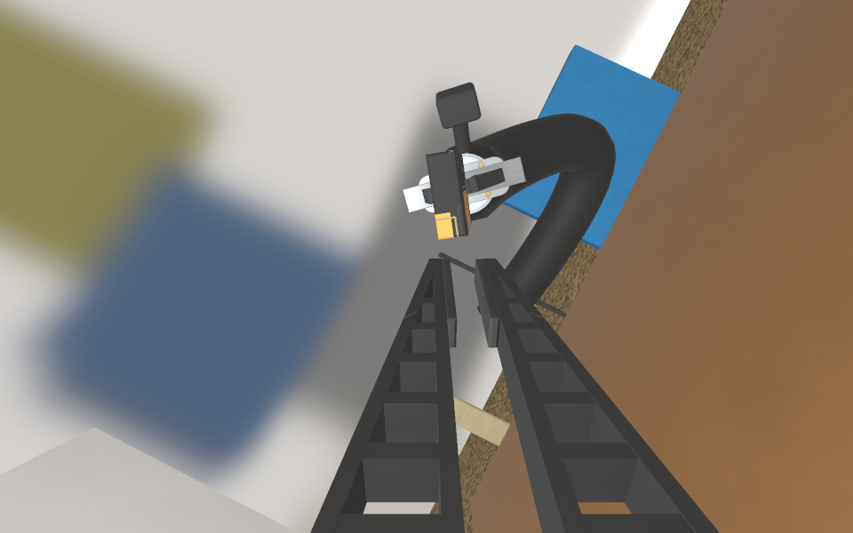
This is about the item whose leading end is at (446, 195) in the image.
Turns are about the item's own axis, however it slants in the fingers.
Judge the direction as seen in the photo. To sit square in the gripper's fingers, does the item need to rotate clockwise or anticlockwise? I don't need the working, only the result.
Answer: Anticlockwise
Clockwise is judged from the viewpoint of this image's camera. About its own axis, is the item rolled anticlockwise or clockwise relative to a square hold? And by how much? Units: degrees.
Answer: Clockwise, 6°
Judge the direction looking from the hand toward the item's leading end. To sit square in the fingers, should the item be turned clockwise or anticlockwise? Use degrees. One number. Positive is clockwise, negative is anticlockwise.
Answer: 6
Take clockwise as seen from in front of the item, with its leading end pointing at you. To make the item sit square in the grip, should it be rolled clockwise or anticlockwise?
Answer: Anticlockwise
